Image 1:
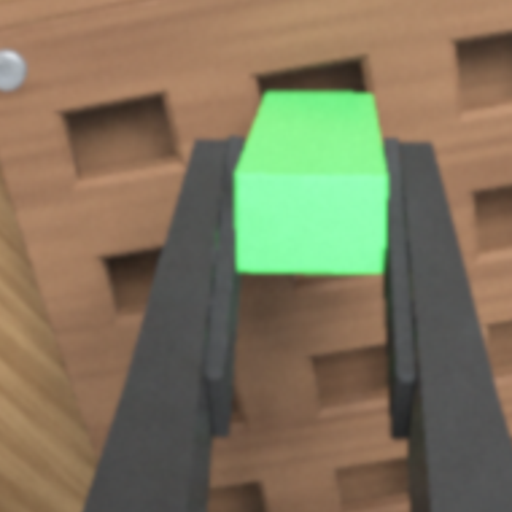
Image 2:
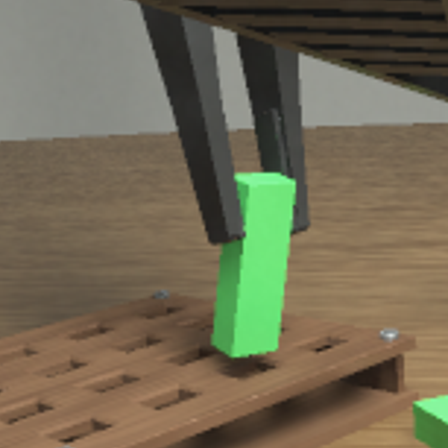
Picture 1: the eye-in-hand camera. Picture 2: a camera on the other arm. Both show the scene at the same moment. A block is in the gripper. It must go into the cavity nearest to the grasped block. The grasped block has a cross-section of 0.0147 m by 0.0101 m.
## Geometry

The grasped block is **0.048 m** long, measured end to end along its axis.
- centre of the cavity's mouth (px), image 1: (315, 105)
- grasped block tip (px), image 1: (319, 128)
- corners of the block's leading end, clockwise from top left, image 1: (266, 92), (372, 93), (370, 163), (266, 162)
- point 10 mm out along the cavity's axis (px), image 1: (319, 132)
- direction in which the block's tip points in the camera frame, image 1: [0.04, -0.24, 0.97]
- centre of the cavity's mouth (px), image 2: (249, 367)
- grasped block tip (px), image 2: (244, 348)
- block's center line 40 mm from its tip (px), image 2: (259, 206)
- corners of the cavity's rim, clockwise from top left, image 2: (215, 371), (256, 357), (283, 363), (242, 378)
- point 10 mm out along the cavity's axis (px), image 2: (246, 332)
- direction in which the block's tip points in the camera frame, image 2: [-0.14, 0.94, 0.32]
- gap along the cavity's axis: 5.3 mm
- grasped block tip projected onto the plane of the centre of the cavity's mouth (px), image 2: (246, 366)
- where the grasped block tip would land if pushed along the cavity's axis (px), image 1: (316, 114)

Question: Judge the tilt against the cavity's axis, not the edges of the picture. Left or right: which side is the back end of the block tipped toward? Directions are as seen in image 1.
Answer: Left

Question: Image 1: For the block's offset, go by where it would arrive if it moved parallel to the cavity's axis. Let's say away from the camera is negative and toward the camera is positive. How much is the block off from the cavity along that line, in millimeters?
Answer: -1.4 mm

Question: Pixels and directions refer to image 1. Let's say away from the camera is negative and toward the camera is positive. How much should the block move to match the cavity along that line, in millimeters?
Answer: +1.4 mm

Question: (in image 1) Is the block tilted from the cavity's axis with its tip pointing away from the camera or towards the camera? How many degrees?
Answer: away, 11°

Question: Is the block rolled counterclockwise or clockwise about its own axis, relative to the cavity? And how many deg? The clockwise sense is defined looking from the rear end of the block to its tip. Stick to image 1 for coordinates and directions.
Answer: clockwise, 10°

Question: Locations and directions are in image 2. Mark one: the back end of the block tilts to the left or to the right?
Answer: right

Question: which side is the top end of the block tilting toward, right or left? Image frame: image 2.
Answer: right
